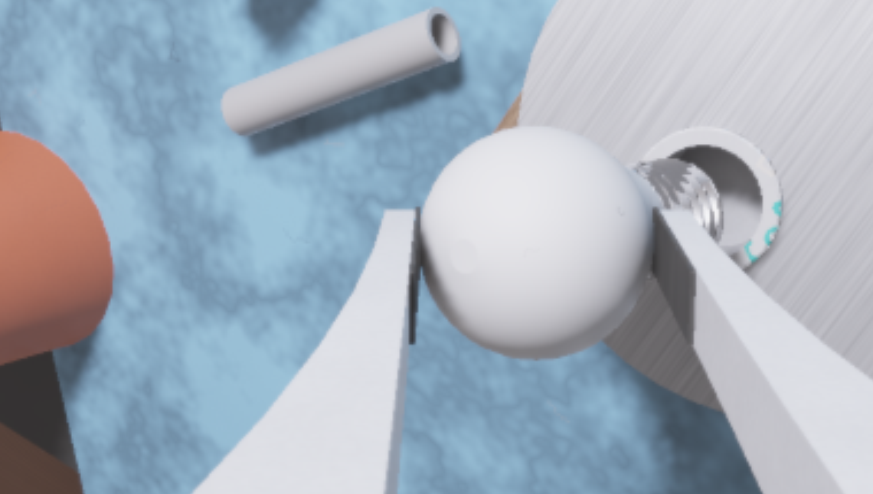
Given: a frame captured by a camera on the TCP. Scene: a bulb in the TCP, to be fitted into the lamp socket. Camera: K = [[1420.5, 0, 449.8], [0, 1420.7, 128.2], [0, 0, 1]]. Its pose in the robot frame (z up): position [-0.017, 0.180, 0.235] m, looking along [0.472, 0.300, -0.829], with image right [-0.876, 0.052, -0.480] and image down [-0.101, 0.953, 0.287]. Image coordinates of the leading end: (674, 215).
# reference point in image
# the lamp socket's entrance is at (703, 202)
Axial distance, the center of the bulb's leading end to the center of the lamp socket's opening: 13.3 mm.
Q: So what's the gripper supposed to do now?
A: Swing the bulb's tail end 18.4° to the right, pivoting on its leading end. Move the bulb 2.0 mm to the right. Then push it straight in.

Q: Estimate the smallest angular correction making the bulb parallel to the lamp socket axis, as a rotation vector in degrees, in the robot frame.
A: [2, -18, -4]

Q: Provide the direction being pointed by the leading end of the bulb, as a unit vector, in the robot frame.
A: [-0.17, 0.22, -0.96]

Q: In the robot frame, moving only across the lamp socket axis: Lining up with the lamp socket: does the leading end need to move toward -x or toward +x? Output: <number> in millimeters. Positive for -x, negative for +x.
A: +1.9

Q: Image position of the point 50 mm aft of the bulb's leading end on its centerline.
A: (465, 256)

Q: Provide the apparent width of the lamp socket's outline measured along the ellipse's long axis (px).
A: 118 px

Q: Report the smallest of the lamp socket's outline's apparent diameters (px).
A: 114 px

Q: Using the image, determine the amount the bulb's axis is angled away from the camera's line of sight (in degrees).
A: 30.0°

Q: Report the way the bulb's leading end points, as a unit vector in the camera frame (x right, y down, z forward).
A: [0.62, -0.05, 0.78]

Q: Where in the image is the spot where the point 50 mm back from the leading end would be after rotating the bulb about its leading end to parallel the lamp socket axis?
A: (589, 264)

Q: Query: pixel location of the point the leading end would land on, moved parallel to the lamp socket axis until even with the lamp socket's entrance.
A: (691, 205)
